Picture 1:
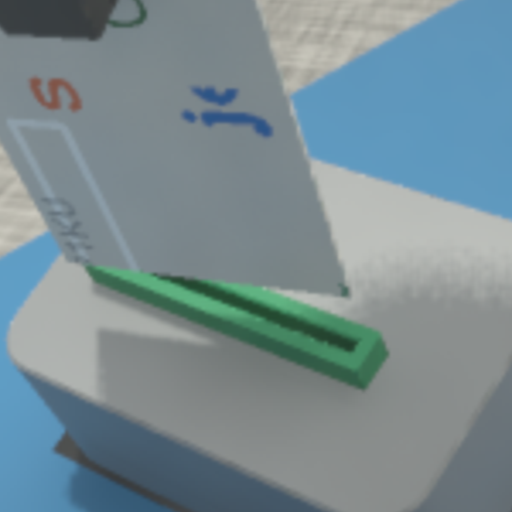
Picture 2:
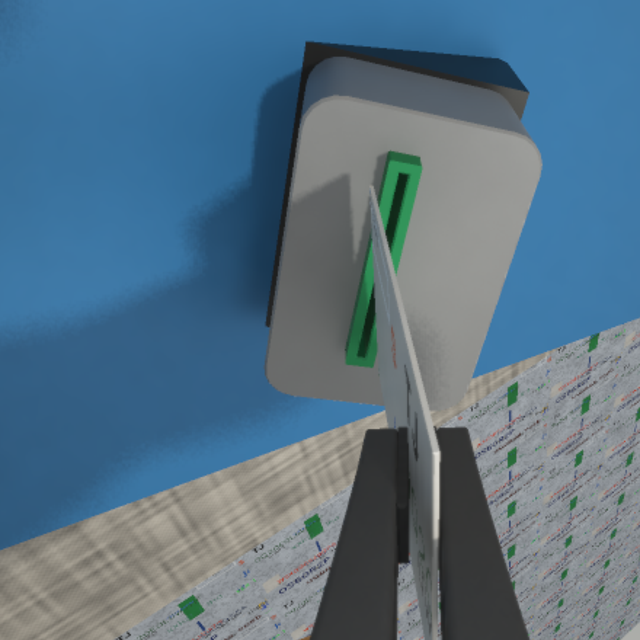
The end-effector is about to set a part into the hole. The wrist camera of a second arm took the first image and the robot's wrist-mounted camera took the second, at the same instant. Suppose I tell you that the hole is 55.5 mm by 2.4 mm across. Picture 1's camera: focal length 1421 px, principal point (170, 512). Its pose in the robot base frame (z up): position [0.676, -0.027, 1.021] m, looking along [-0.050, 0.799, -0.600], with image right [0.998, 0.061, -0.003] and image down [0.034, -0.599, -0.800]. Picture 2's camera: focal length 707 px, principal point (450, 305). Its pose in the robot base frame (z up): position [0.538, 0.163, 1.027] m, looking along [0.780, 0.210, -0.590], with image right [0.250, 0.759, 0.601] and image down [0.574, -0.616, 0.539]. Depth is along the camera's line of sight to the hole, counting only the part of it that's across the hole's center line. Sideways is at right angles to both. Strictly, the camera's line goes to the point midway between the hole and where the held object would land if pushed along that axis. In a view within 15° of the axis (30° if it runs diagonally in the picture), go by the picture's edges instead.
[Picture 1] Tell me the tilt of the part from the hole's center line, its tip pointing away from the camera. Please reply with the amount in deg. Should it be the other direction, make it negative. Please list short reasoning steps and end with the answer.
Tip at (203, 278)
50 mm back along its center line: (102, 51)
If it were straight, that would be at (91, 69)
The difference has a component of 10.8 px away from the camera
At about 4.75 px/mm, that's 10.8 / 4.75 = 2.3 mm
Its back end leans asin(2.3 / 50) = 3° that way, so its tip points toward the camera
So: -3
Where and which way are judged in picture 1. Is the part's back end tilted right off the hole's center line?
yes
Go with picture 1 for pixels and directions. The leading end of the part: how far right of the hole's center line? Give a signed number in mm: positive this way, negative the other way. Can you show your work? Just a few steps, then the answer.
Tip at (203, 278), hole at (221, 294)
Gap along the axis ≈ 6.8 mm
Pushed straight in, it lands at (215, 301)
Its miss has a component of 7.8 px left
Scale that way ≈ 5.8 px/mm
Offset = 7.8 / 5.8 = 1.3 mm
So: -1.3
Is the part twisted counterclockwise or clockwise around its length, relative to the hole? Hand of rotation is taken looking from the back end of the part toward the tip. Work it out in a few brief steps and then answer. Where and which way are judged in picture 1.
Across its tip, its midline runs from (75, 262) to (344, 295)
Matched to the hole, that would run from (92, 236) to (328, 324)
So it's rolled about 14° counterclockwise
So: counterclockwise
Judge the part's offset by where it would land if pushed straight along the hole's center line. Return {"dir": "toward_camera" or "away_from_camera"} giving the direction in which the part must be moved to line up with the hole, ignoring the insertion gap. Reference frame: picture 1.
{"dir": "away_from_camera"}
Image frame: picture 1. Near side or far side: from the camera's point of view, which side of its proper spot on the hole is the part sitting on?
Near side
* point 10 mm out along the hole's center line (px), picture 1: (203, 260)
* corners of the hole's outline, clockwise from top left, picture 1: (106, 243), (358, 340), (350, 351), (98, 253)
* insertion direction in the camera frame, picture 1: [0.33, 0.45, 0.83]
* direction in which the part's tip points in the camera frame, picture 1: [0.30, 0.50, 0.81]
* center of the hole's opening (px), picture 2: (380, 273)
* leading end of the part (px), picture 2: (376, 285)
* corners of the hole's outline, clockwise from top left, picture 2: (399, 173), (408, 175), (365, 358), (356, 357)
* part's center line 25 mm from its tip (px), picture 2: (387, 344)
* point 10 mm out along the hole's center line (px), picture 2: (382, 293)
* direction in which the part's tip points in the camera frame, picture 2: [-0.19, -0.54, 0.82]
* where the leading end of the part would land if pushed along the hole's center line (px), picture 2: (375, 272)
